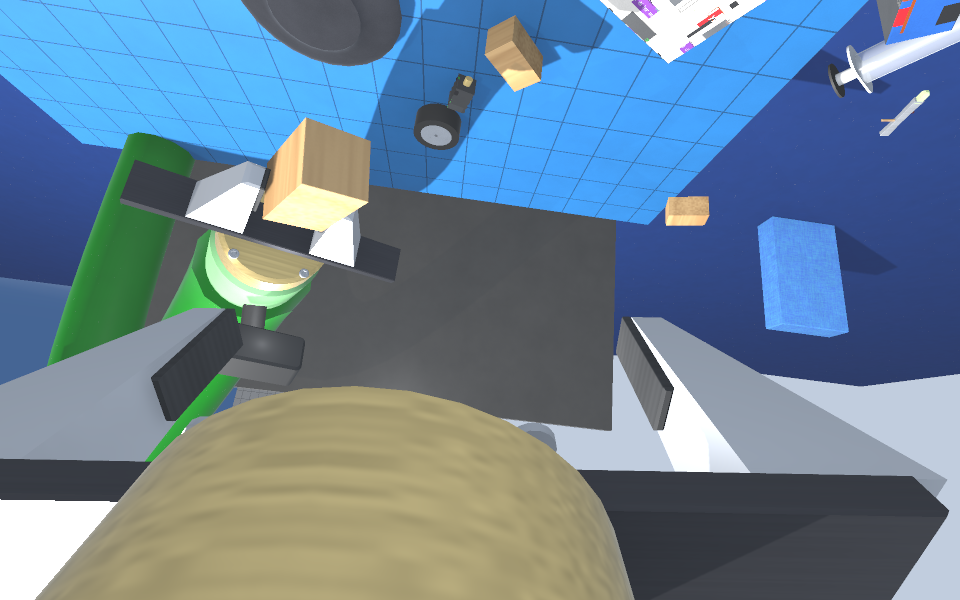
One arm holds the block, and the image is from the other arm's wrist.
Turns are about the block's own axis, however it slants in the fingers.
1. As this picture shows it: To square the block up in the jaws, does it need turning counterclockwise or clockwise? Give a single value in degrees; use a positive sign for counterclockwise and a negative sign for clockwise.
-9.6
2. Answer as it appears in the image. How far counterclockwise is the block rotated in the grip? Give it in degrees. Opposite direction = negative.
9.6
